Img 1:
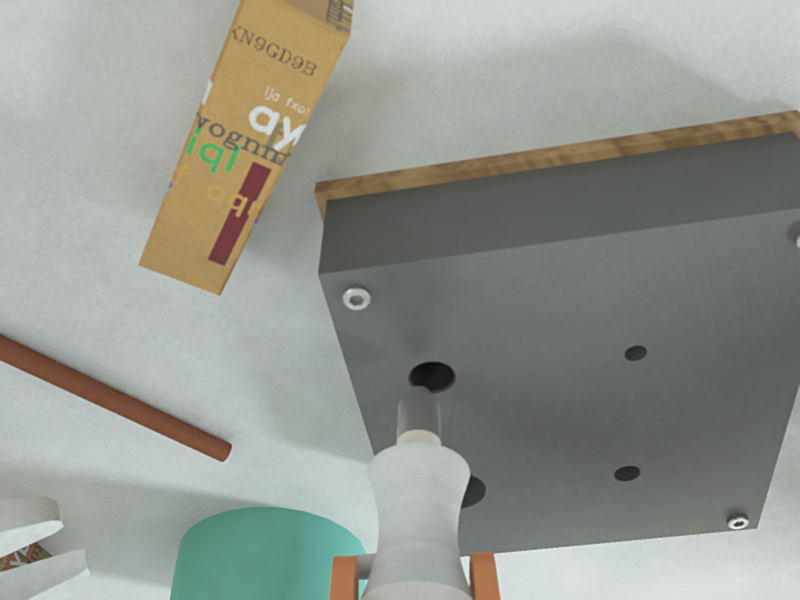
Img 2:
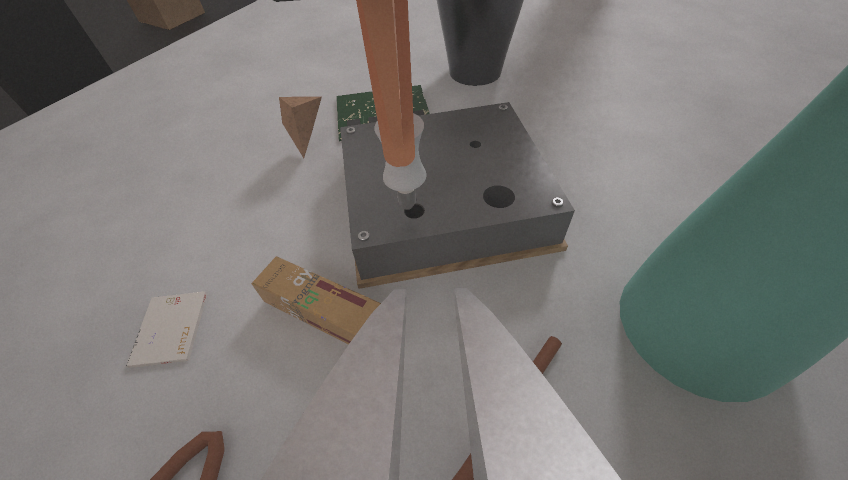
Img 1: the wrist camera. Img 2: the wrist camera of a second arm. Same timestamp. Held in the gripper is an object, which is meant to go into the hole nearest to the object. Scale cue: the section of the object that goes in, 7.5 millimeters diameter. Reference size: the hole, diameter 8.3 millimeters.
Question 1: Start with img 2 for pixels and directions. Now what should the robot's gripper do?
Swing the object's back end 2 deg to the far side, pivoting on its leading end. Move the object 3 mm right and 3 mm to the far side. Then push it straight in.
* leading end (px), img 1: [419, 393]
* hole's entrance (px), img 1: [432, 377]
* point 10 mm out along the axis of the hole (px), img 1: [434, 419]
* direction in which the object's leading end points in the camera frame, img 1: [0.03, -0.66, 0.75]
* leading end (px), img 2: [407, 206]
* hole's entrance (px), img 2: [414, 210]
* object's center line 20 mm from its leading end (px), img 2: [404, 170]
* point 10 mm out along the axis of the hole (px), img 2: [412, 194]
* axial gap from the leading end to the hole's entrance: 6 mm
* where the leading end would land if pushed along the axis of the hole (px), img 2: [408, 215]
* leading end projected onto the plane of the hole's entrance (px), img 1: [418, 369]
